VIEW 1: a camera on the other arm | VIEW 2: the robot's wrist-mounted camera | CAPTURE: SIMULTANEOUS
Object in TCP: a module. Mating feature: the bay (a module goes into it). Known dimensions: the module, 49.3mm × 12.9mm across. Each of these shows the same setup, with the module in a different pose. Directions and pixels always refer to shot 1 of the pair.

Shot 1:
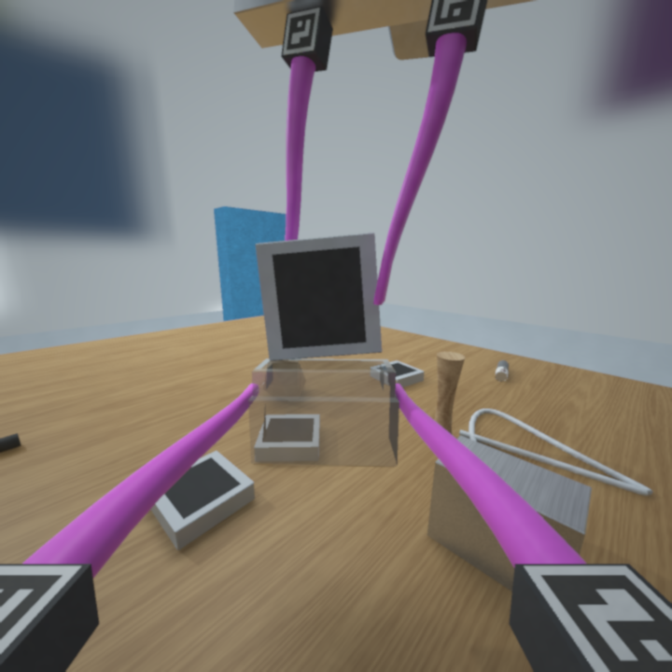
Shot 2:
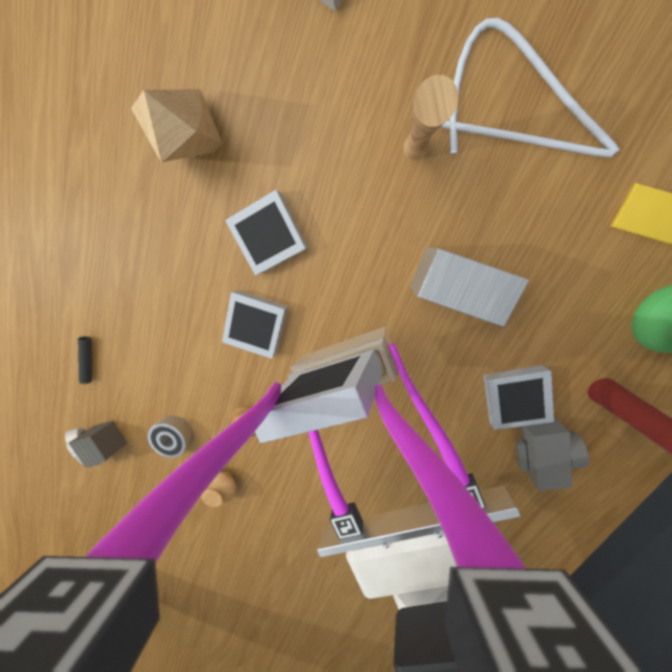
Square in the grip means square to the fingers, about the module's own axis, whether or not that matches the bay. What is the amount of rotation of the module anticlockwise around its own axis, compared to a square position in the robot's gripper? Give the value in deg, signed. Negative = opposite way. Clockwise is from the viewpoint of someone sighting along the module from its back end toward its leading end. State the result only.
23
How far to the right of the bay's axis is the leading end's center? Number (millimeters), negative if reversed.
1
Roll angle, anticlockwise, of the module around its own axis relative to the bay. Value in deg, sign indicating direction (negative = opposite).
0
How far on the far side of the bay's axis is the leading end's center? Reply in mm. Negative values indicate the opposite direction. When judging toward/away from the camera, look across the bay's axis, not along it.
4
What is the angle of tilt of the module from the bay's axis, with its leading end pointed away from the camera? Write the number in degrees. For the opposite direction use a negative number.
0
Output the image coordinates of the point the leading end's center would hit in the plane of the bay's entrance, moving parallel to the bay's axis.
(326, 362)
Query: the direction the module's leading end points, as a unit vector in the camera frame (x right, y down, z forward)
[0.08, 0.98, 0.15]
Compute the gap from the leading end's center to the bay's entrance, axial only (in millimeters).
4 mm

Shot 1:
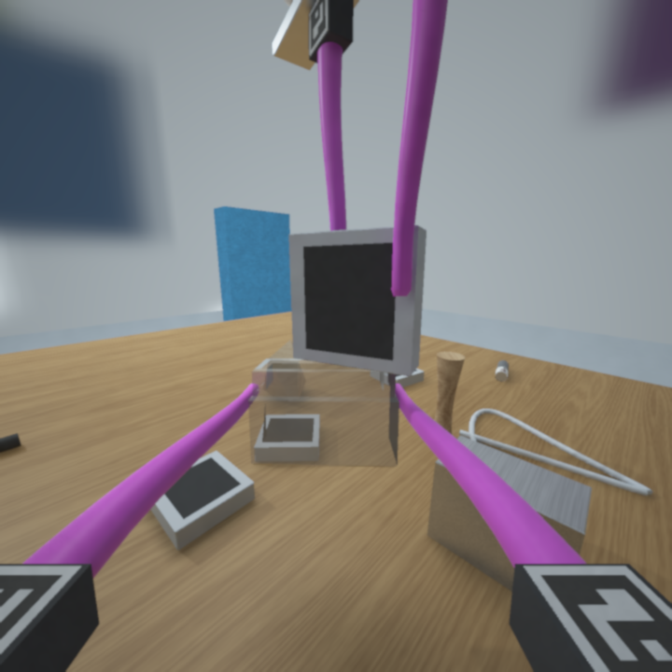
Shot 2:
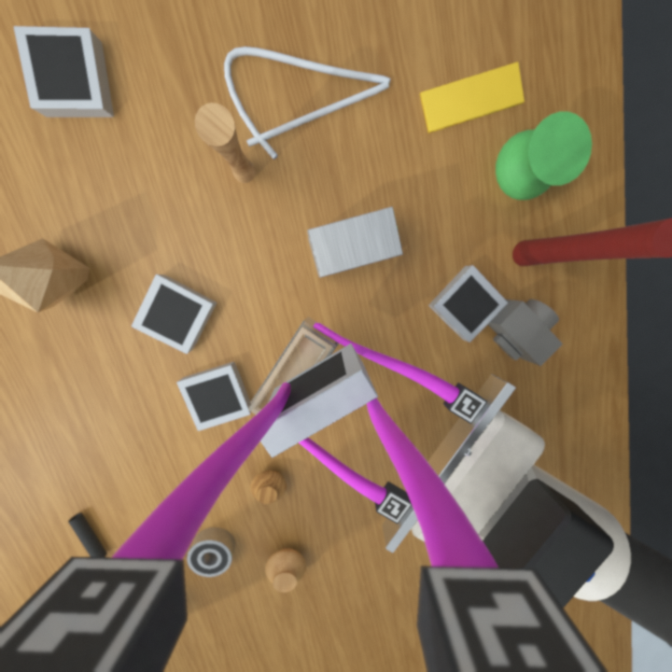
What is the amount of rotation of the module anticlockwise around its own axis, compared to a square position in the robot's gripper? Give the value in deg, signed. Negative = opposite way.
32
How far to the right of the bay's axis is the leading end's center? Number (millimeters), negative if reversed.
12
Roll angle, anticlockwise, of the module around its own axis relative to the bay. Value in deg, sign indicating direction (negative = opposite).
-26
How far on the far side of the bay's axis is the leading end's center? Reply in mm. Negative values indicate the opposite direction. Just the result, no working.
-12
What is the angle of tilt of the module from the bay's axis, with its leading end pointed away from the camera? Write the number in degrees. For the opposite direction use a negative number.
4
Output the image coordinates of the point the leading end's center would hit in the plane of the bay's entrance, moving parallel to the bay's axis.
(353, 371)
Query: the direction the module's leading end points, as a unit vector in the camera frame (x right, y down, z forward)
[0.00, 0.98, 0.21]
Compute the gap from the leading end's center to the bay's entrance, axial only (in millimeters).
4 mm

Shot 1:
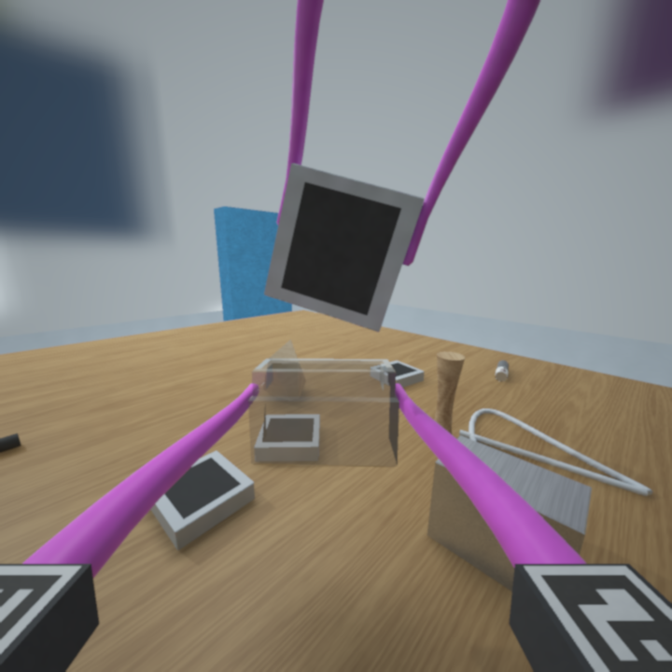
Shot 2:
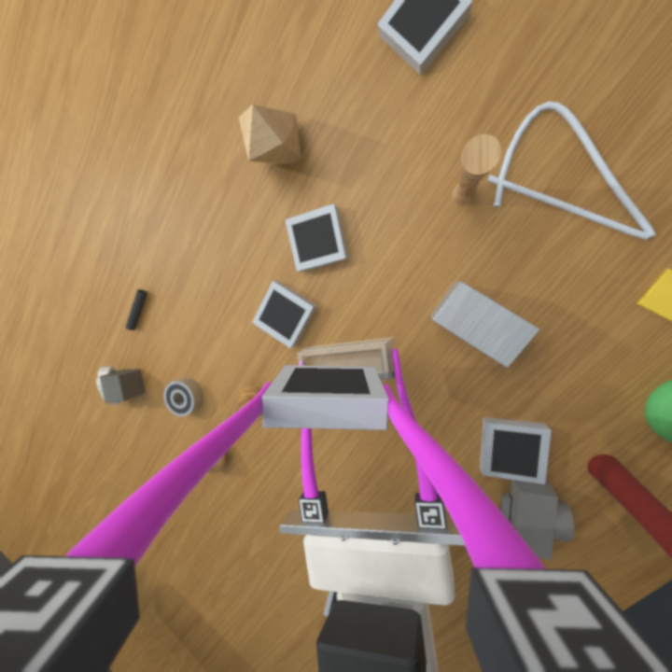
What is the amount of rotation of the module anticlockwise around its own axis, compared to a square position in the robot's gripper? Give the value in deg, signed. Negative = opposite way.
0
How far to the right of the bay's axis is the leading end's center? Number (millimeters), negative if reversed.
0
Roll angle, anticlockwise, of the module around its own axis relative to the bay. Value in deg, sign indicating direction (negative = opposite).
-9
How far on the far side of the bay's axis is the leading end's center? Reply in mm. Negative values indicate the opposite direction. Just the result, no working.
-3
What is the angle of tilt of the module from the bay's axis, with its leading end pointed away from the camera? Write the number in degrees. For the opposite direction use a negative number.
9
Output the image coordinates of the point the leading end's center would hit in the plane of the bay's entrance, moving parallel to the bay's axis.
(324, 366)
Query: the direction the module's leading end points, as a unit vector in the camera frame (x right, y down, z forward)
[-0.27, 0.92, 0.29]
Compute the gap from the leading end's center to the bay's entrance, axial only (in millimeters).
24 mm

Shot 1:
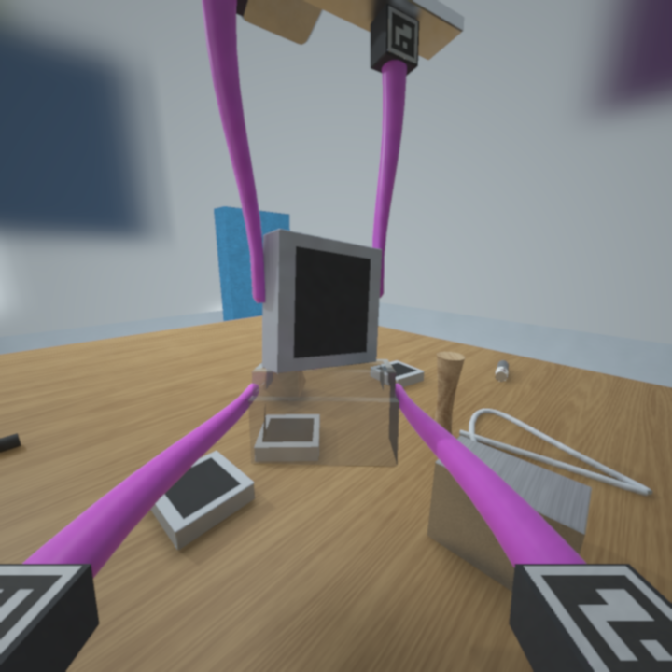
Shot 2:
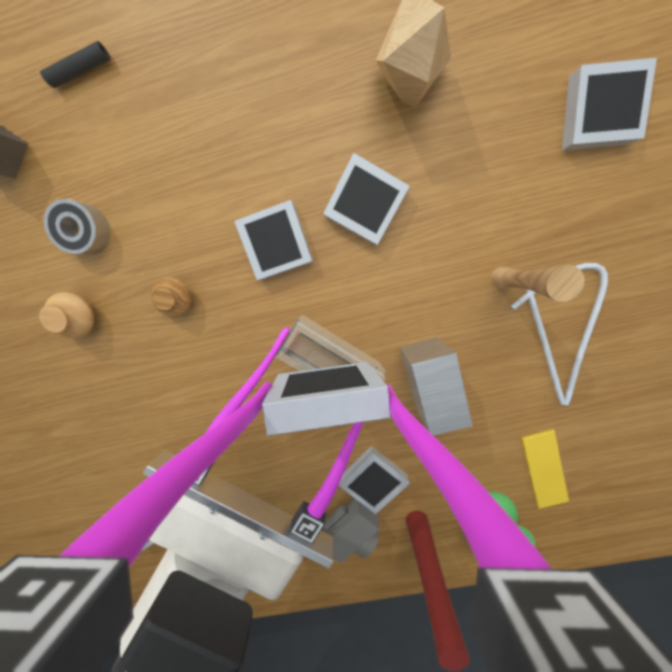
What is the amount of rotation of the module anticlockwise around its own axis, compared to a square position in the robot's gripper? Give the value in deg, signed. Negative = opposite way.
8
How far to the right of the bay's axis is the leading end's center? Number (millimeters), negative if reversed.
-1
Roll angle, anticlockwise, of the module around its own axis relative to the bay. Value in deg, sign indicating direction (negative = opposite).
39
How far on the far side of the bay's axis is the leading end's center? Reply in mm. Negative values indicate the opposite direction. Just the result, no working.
-7
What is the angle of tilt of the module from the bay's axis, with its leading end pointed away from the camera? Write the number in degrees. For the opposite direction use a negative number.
-3
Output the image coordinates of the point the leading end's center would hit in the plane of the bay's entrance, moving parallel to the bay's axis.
(323, 368)
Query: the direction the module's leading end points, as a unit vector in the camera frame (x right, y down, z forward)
[-0.03, 0.99, 0.10]
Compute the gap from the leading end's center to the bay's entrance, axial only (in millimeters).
2 mm

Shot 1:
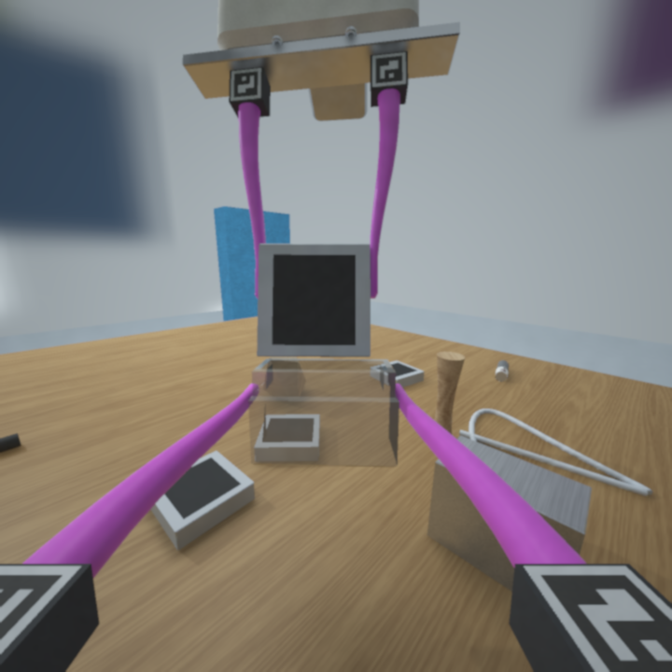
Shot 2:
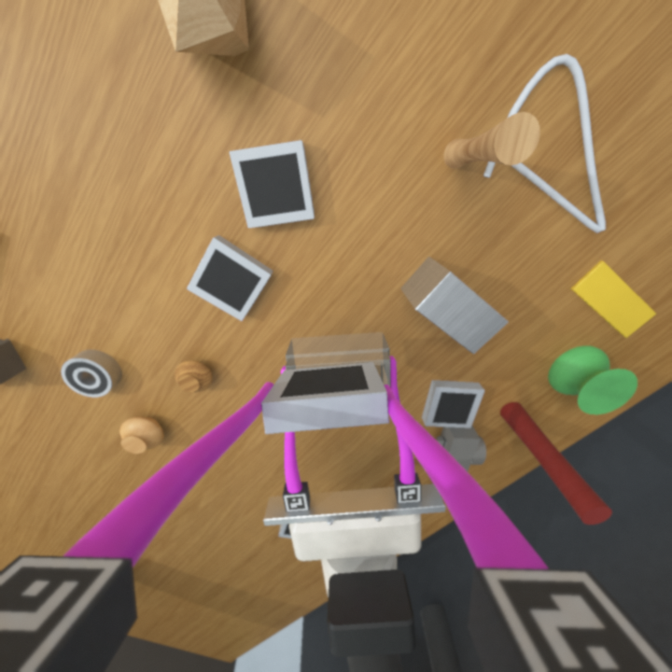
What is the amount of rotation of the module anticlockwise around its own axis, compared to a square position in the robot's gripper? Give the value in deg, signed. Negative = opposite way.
7
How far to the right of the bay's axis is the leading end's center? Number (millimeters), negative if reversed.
-5
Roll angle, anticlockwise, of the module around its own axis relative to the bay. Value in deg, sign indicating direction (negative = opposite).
2
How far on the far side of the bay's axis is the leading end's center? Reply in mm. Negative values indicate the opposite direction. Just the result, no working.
4
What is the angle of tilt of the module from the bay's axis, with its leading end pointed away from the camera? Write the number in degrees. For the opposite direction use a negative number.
-12
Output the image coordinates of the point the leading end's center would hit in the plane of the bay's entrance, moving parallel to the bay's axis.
(314, 362)
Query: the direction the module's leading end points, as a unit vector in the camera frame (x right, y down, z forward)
[0.00, 1.00, -0.06]
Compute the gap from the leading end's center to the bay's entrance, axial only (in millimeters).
3 mm

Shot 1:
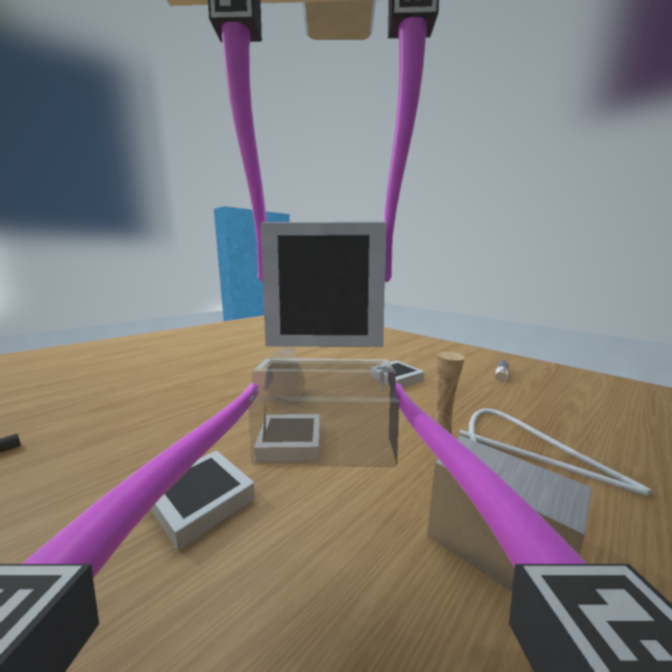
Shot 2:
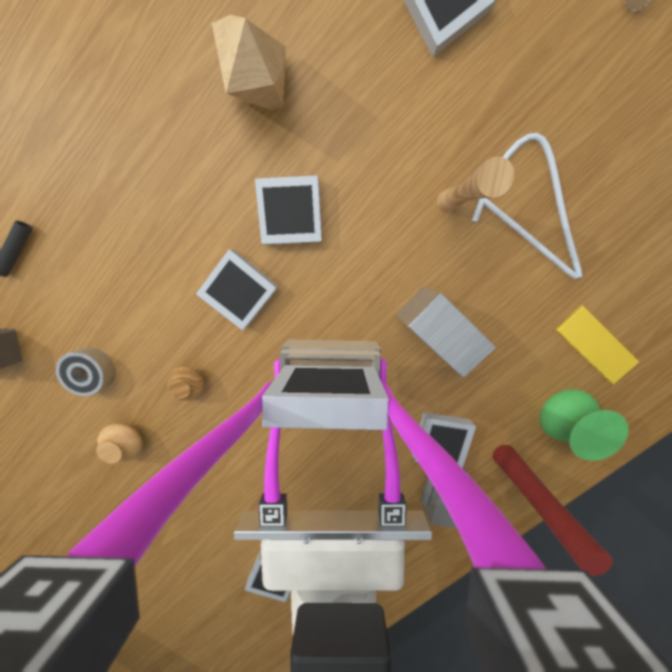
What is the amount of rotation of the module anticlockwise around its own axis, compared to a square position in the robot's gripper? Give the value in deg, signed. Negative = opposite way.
0
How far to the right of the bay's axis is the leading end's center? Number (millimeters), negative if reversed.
0
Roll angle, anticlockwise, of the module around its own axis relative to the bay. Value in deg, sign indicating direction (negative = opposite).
0
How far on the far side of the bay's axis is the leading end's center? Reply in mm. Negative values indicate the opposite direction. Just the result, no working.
0
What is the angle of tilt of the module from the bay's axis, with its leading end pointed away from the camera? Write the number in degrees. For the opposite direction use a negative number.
0
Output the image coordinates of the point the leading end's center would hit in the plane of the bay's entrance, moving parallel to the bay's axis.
(325, 364)
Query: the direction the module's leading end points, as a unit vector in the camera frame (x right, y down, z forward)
[0.00, 0.99, 0.15]
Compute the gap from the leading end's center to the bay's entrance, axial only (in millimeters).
9 mm
